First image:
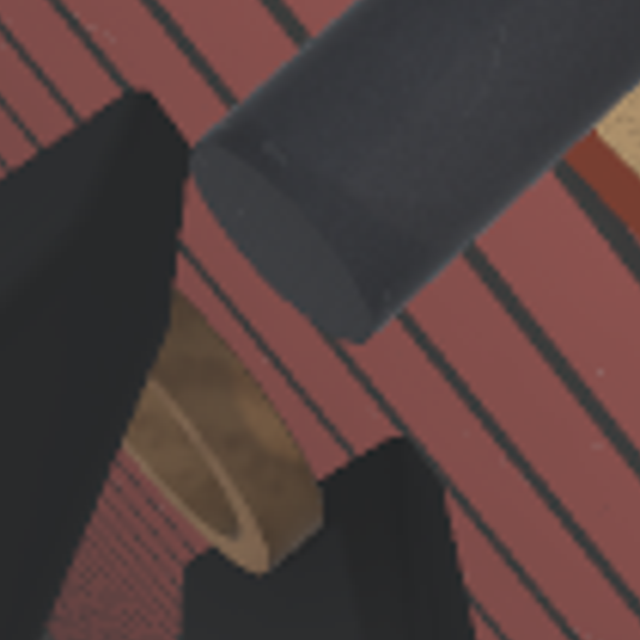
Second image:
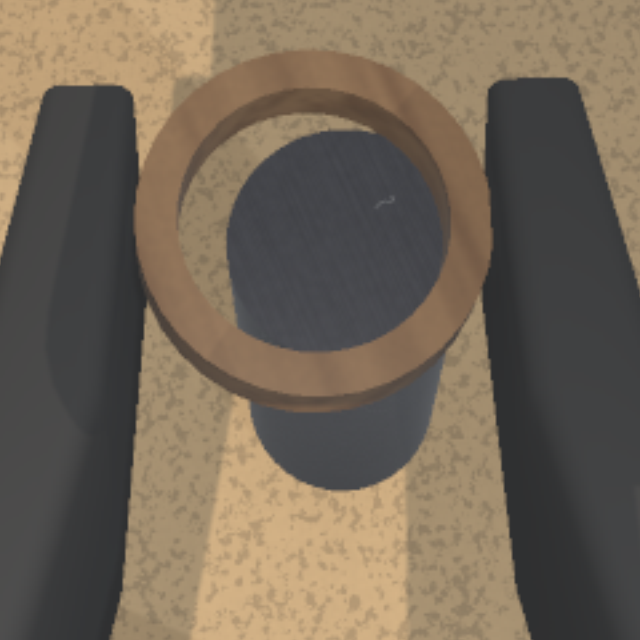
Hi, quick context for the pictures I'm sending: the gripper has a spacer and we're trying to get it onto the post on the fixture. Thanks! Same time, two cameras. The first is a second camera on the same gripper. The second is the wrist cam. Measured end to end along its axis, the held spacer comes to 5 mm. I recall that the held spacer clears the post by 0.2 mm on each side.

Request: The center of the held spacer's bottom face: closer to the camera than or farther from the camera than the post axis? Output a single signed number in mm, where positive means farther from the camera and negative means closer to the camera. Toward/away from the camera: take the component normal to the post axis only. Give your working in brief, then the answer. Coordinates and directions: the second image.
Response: The second image: leading end at x=310, y=238, post at x=346, y=242
The first image: leading end at x=204, y=383, post at x=278, y=244
Let g be the gap along the axis, d the offset away from the second image's camera, and s the offset to the right in the second image
s ≈ -2.8 mm
In the second image it looks 0.2 mm out along the axis: 0.29 g + 0.96 d + 0.03 s = 0.2
In the first image it looks 10.5 mm out along the axis: 0.96 g + 0.26 d - 0.1 s = 10.5
Solving: g = 11.5 mm, d = -3.2 mm
=> -3.2
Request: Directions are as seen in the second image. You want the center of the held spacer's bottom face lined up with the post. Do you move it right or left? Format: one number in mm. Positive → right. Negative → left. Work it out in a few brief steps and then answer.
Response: Leading end at x=310, y=238, post at x=346, y=242
Gap along the axis ≈ 11.5 mm
Pushed straight on, it lands at x=311, y=281
Its miss has a component of 34.6 px left
Scale that way ≈ 12.47 px/mm
Offset = 34.6 / 12.47 = 2.8 mm
=> 2.8
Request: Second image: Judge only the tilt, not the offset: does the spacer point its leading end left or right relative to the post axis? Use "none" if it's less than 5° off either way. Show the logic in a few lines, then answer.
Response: Leading end at x=310, y=238
10 mm back along its center line: x=318, y=194
If it were straight, that would be at x=309, y=195
The difference has a component of 8.9 px right
At about 14.3 px/mm, that's 8.9 / 14.3 = 0.6 mm
Its rear end leans asin(0.6 / 10) = 3° that way, so its leading end points left
=> none
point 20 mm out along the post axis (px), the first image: x=78, y=427
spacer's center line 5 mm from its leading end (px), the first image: x=150, y=426
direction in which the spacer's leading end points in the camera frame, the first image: [0.76, -0.60, 0.27]
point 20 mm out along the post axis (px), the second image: x=349, y=159
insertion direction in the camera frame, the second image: [0.02, 0.44, 0.90]
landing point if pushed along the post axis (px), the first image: x=318, y=277
